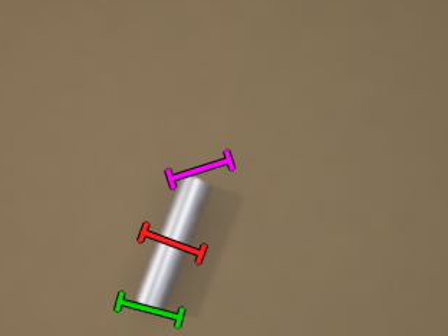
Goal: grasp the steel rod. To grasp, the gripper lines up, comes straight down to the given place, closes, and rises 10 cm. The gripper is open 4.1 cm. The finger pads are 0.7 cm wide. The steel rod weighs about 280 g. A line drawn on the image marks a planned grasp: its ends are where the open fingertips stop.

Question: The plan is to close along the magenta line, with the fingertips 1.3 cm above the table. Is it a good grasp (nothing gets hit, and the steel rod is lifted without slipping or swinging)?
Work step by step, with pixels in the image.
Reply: Open fingertips: (170, 178) and (229, 160)
Way in: clear.
The fingers overlap it by 0.8 cm from their tips.
They only catch its edge, so the first finger pushes it aside.
Answer: No
